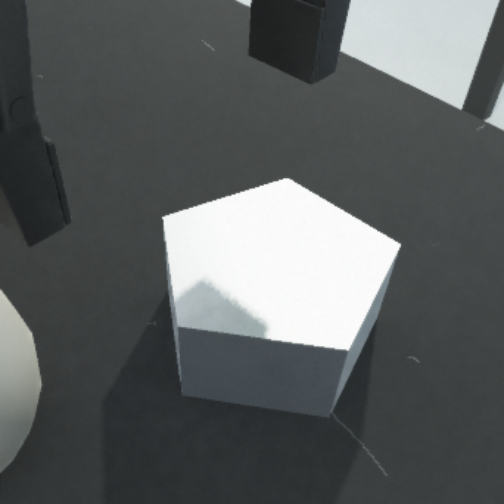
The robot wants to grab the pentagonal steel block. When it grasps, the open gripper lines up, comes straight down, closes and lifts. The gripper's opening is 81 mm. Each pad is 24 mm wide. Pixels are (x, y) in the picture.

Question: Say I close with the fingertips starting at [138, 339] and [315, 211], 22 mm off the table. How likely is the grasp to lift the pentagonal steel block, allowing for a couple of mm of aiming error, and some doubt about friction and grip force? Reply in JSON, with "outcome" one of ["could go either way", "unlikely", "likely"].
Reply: {"outcome": "could go either way"}
